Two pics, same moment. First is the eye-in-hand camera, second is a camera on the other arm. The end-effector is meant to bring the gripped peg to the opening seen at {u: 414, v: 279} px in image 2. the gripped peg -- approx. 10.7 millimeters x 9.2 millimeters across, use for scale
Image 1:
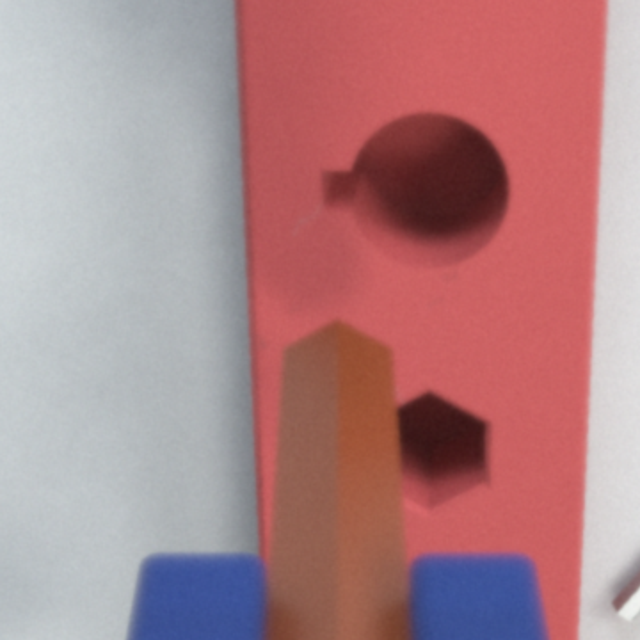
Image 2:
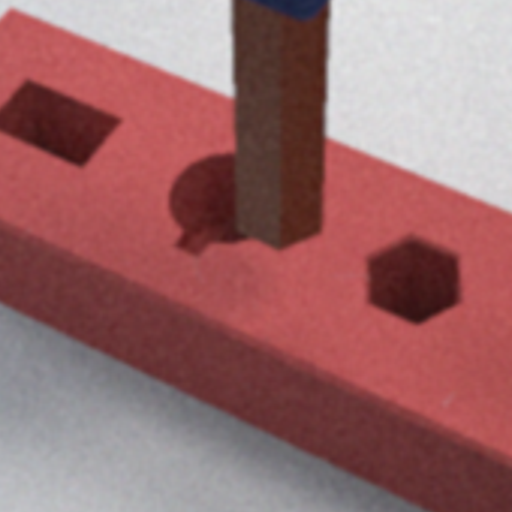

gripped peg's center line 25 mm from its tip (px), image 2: (281, 45)
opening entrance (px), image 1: (427, 454)
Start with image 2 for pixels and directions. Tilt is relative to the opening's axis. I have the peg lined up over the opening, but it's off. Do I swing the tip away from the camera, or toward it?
Away from the camera.
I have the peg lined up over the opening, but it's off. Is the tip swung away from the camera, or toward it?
Toward the camera.
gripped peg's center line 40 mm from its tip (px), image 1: (337, 618)
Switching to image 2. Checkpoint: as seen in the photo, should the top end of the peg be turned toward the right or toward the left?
left
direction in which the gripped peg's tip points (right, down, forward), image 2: [-0.03, 0.65, 0.76]
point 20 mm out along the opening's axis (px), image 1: (418, 557)
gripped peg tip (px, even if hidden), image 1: (337, 374)
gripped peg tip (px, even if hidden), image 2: (280, 217)
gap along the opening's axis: 11.9 mm
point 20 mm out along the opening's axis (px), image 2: (420, 168)
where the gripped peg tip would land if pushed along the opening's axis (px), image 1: (348, 322)
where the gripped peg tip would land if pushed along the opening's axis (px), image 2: (284, 280)
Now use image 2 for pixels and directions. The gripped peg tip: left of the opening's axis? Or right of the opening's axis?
left
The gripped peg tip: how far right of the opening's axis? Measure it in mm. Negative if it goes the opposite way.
-15.1
